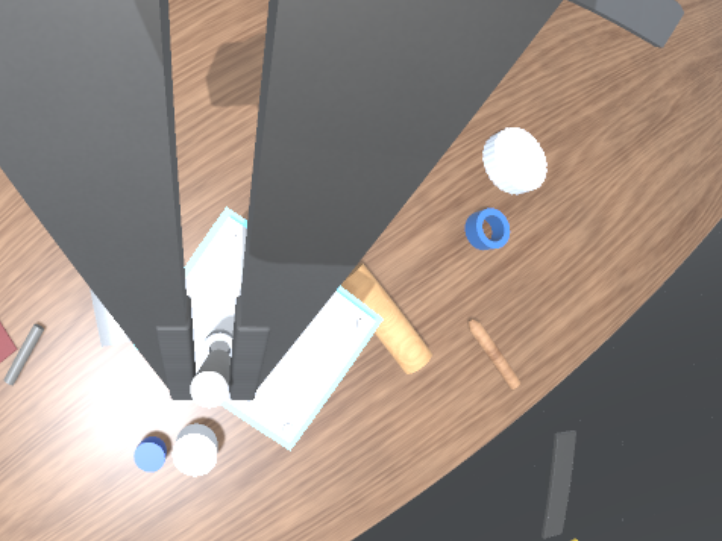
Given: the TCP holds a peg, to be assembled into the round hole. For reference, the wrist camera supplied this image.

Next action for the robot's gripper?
Swing the peg's rear end 2° right, pivoting on its tip. Then slide it straight in.
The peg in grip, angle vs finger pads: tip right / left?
right
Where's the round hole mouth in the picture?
(219, 350)
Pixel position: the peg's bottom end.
(218, 362)
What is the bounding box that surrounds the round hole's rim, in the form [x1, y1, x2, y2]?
[208, 339, 230, 361]
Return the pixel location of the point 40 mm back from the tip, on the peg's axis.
(211, 382)
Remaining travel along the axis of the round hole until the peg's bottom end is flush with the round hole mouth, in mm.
Hard to tell when looking along the axis: about 23 to 44 mm. A look from the side would settle it.
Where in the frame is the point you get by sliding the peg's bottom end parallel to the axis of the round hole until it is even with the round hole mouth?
(219, 350)
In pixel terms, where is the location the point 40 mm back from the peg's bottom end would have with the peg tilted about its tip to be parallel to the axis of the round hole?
(217, 382)
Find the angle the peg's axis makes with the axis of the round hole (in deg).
2°
